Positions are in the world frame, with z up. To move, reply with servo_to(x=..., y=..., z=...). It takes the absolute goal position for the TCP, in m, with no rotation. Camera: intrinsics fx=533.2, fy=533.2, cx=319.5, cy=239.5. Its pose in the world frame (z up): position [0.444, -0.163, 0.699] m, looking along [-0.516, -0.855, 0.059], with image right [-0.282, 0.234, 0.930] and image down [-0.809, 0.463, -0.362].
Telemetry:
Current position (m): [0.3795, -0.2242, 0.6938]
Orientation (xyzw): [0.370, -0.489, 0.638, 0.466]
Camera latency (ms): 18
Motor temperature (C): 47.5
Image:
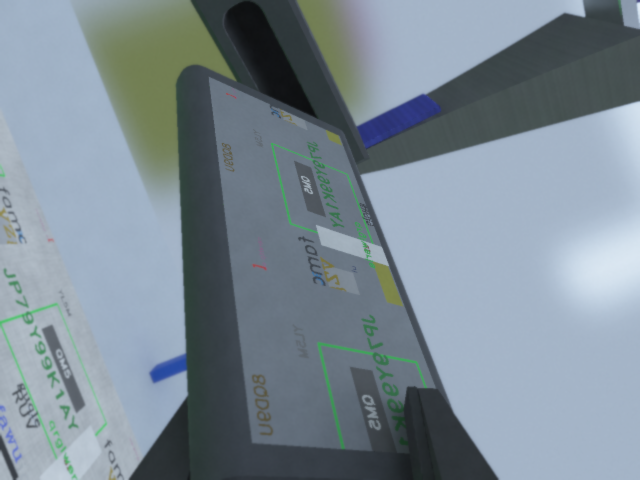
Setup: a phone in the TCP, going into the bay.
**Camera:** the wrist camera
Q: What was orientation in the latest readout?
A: [0.370, -0.489, 0.638, 0.466]
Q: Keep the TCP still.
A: servo_to(x=0.3795, y=-0.2242, z=0.6938)
